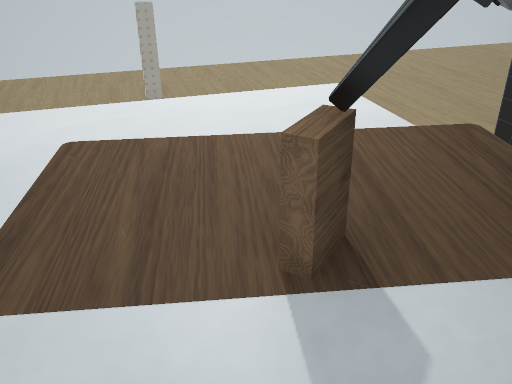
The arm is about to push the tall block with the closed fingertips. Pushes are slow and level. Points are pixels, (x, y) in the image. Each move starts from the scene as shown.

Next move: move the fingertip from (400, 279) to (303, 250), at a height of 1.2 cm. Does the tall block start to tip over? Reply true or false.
false

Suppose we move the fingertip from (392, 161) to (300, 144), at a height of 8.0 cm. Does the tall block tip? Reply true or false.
true

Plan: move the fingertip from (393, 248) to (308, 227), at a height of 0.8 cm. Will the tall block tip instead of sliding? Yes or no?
No

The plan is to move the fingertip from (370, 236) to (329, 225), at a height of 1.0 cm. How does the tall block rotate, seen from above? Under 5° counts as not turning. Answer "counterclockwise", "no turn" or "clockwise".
counterclockwise

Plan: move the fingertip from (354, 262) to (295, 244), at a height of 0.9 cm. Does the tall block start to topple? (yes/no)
no

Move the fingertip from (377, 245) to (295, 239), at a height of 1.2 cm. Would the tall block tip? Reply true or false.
false
